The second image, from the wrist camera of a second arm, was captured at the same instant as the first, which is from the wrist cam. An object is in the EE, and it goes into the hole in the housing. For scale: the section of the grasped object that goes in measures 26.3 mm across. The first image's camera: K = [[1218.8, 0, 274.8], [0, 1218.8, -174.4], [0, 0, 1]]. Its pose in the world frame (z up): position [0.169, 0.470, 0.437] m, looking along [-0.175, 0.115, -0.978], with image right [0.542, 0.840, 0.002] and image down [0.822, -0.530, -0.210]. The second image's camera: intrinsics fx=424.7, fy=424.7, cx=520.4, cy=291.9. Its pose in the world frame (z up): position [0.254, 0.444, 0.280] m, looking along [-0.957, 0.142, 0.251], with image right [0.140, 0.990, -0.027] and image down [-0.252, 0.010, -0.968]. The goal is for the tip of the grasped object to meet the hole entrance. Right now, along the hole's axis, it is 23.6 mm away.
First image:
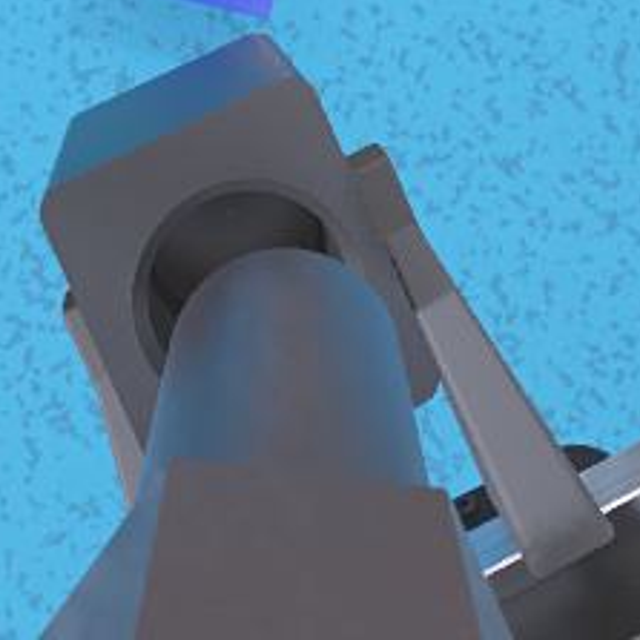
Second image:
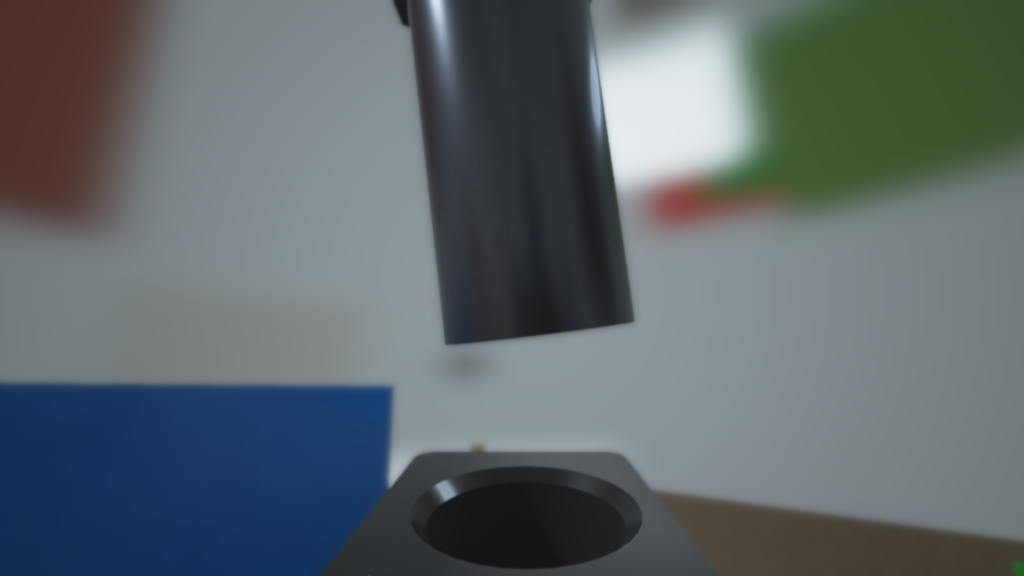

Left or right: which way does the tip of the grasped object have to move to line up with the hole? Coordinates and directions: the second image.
left
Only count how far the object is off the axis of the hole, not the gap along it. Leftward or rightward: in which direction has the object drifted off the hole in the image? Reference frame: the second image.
Rightward
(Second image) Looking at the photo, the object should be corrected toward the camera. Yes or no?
No
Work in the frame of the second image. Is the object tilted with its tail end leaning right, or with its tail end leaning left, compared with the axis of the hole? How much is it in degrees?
left, 7°
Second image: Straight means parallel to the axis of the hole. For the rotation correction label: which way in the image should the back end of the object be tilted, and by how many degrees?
Right, 7°
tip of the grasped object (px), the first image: (284, 364)
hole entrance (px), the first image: (249, 297)
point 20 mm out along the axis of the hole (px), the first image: (264, 354)
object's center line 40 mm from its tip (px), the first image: (283, 581)
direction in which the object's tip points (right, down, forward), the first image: [0.01, 0.01, 1.00]
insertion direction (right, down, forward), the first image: [-0.10, 0.05, 0.99]
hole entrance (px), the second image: (525, 504)
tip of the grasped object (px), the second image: (539, 332)
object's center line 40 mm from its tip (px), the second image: (505, 61)
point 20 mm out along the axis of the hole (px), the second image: (525, 358)
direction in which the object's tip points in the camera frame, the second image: [0.12, 0.99, -0.07]
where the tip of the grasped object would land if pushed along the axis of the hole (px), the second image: (539, 506)
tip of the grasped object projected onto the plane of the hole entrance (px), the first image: (265, 295)
